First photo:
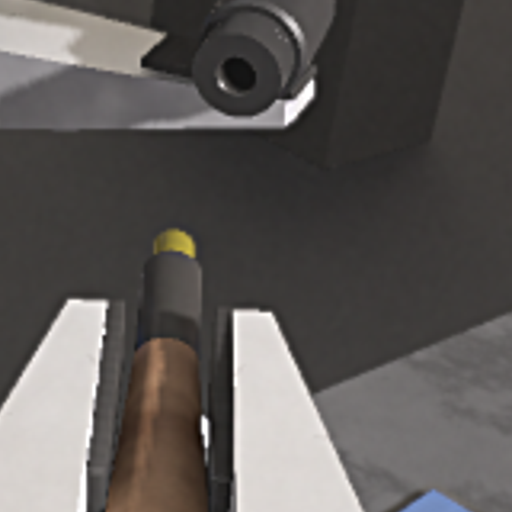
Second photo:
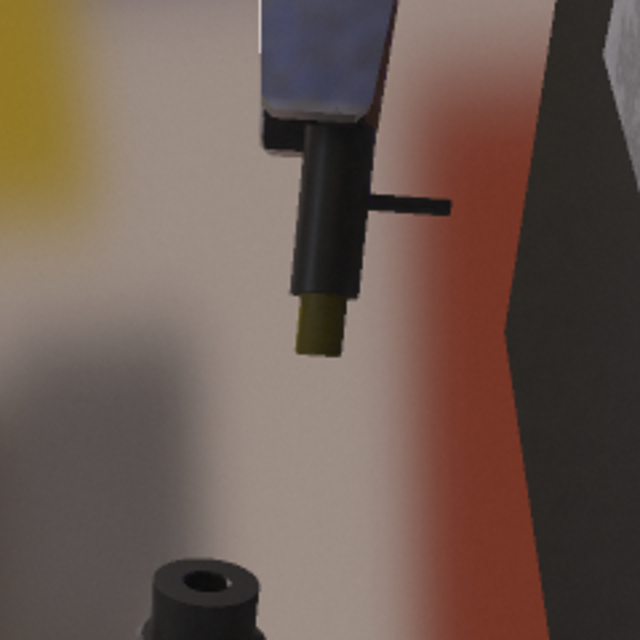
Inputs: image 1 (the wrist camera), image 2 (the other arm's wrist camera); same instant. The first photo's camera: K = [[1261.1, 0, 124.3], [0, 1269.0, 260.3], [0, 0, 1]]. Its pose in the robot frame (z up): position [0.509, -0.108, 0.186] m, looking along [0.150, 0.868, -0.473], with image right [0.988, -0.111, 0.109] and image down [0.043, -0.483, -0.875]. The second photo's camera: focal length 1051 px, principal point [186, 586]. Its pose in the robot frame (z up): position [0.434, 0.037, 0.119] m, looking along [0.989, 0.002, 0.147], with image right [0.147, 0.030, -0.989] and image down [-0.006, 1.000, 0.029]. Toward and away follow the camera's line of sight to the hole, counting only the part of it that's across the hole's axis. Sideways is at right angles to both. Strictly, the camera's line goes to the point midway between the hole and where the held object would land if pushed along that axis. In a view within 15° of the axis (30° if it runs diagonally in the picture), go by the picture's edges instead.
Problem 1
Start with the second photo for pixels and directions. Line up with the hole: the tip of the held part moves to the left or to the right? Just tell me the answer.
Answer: Left
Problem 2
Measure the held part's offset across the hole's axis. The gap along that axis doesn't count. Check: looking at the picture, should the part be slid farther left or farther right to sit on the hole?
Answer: Farther left
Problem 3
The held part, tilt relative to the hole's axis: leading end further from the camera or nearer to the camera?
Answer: Nearer
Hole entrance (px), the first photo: [236, 76]
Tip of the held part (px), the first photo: [173, 245]
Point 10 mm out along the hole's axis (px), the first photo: [212, 113]
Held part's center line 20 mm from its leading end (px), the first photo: [166, 361]
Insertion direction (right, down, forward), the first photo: [0.34, -0.55, 0.76]
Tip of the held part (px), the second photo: [318, 355]
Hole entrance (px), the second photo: [206, 581]
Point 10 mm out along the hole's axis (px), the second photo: [213, 494]
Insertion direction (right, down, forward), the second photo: [-0.07, 0.89, 0.45]
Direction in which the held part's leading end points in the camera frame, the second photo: [-0.08, 0.98, 0.18]
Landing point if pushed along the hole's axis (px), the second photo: [289, 587]
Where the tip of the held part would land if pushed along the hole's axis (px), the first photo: [235, 139]
